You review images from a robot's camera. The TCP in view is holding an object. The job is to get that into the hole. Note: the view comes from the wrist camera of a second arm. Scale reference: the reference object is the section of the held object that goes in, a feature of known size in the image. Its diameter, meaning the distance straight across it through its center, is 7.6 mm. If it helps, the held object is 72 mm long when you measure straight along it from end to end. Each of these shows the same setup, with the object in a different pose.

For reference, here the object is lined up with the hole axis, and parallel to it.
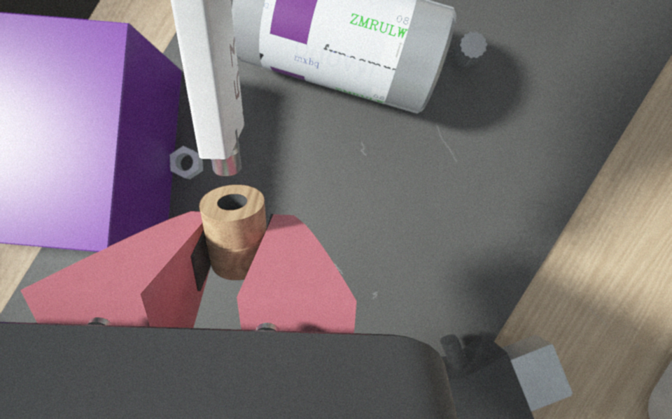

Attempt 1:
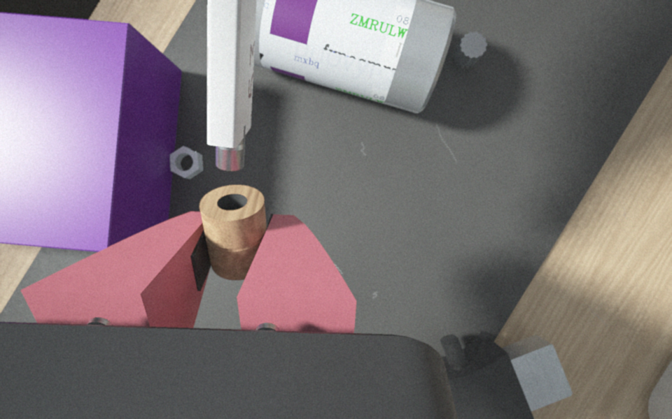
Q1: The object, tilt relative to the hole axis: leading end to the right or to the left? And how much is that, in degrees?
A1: Left, 8°
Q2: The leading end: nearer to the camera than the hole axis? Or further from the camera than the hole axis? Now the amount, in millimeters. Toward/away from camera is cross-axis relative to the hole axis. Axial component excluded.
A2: Further, 1.5 mm
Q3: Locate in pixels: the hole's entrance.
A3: [232, 201]
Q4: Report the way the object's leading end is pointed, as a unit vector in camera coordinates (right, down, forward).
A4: [-0.13, 0.89, 0.43]

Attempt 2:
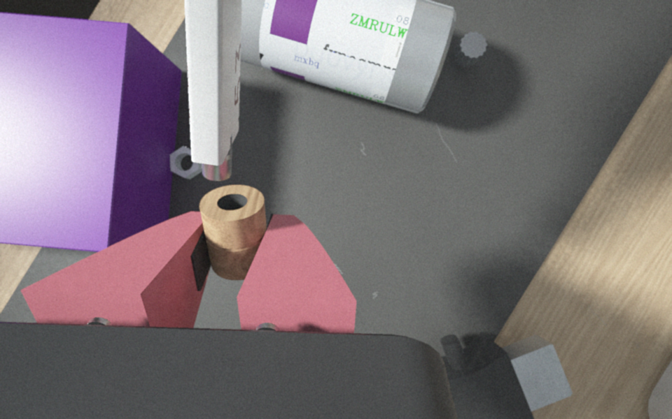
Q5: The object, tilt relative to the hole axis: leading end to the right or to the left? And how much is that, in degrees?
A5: Left, 7°
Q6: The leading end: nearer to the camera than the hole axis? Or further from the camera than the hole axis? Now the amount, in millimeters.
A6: Nearer, 2.0 mm
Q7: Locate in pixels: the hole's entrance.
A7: [232, 201]
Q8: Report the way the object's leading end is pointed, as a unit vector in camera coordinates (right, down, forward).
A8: [-0.16, 0.80, 0.58]

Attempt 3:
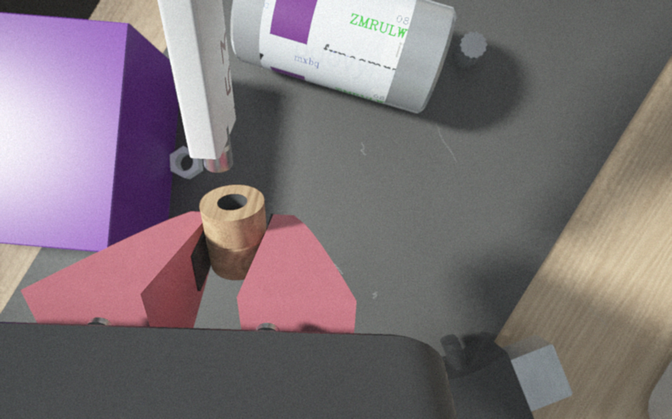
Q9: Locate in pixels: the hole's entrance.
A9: [232, 201]
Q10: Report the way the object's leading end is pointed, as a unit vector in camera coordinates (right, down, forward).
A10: [-0.05, 0.76, 0.65]

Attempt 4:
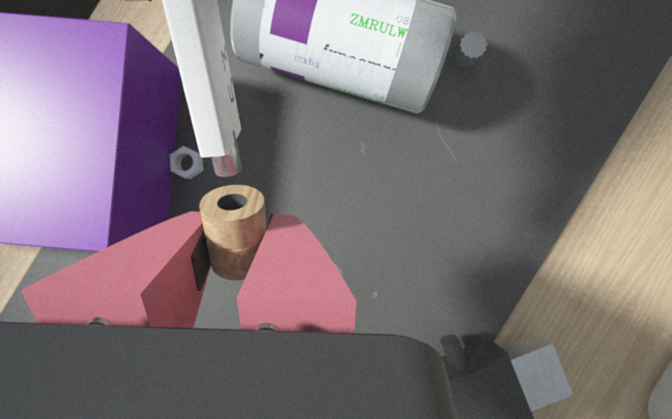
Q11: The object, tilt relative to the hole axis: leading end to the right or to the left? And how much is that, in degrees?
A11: Right, 4°
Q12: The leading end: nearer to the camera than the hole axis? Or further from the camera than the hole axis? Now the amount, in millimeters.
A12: Further, 4.3 mm
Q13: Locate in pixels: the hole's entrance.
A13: [232, 201]
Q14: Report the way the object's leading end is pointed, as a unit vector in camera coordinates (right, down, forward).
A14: [0.07, 0.86, 0.50]

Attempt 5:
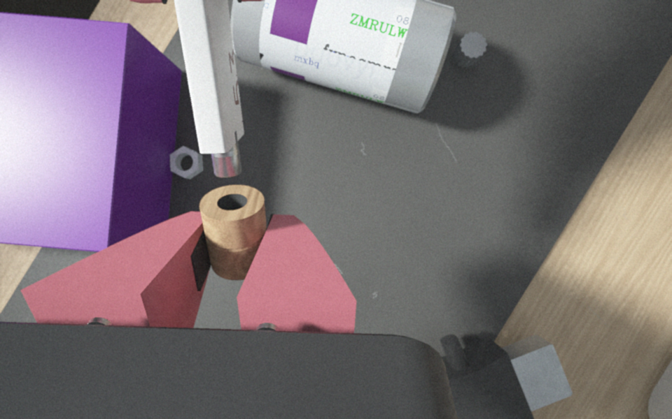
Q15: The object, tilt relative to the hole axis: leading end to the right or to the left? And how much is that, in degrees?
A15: 0°
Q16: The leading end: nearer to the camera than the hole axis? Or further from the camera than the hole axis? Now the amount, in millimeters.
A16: Further, 3.5 mm
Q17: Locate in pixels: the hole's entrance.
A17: [232, 201]
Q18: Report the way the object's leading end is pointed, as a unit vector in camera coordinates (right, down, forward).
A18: [0.03, 0.91, 0.41]

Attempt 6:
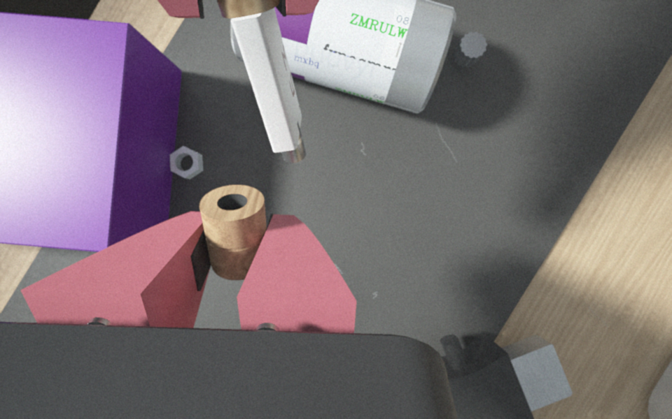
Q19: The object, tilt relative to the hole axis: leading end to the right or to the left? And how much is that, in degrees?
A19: Right, 12°
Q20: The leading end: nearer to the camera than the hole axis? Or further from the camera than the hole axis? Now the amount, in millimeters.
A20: Further, 16.9 mm
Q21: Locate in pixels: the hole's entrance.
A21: [232, 201]
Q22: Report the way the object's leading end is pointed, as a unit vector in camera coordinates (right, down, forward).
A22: [0.17, 0.74, 0.65]

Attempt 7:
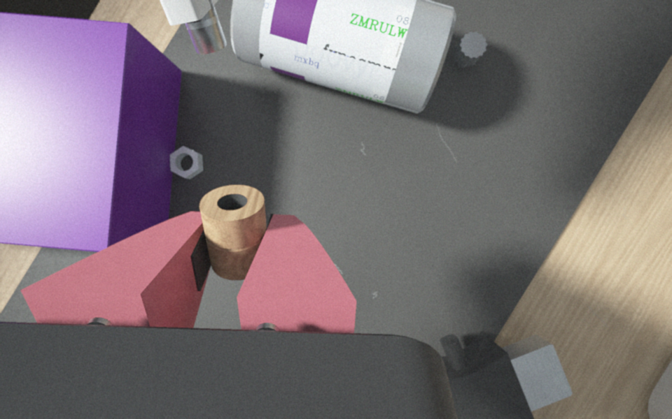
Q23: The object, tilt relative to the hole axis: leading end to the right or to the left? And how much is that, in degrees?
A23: Right, 12°
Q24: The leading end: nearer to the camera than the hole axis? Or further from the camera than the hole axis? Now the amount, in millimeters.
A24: Further, 6.2 mm
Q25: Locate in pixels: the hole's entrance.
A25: [232, 201]
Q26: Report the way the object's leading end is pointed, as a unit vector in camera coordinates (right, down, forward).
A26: [0.18, 0.76, 0.63]
